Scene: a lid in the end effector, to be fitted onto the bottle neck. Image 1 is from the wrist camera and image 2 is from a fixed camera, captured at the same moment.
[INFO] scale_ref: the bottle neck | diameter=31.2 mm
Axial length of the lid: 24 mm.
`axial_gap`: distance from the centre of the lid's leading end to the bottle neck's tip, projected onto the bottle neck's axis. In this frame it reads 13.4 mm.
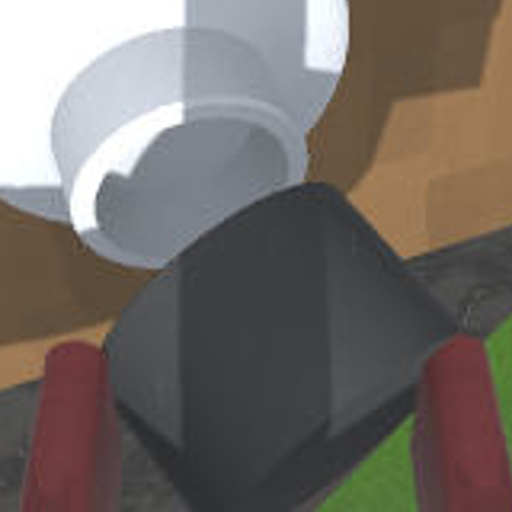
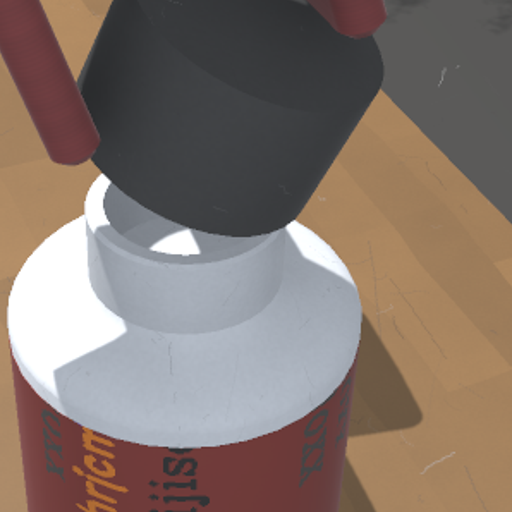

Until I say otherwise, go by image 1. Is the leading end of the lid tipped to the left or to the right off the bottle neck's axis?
left
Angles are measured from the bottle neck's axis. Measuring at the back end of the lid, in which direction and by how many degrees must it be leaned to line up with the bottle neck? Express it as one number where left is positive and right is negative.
+18°
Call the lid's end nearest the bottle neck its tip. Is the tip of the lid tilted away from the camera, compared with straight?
No
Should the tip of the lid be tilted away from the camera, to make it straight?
Yes
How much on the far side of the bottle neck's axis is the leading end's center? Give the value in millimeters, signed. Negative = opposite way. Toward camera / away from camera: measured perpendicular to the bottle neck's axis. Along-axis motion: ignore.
3.4
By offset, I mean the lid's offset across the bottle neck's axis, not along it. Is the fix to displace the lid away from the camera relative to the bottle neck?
No
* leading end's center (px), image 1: (222, 291)
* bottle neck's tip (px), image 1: (193, 192)
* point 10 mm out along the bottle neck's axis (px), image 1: (215, 252)
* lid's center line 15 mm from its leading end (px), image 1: (299, 385)
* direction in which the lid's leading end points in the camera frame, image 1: [-0.60, -0.72, 0.35]
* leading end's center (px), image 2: (192, 143)
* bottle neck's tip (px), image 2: (186, 201)
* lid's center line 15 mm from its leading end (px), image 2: (234, 65)
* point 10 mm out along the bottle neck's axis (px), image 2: (186, 148)
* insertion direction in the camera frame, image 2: [-0.03, 0.77, 0.64]
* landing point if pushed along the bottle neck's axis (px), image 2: (191, 215)
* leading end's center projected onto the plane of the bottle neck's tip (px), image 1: (192, 210)
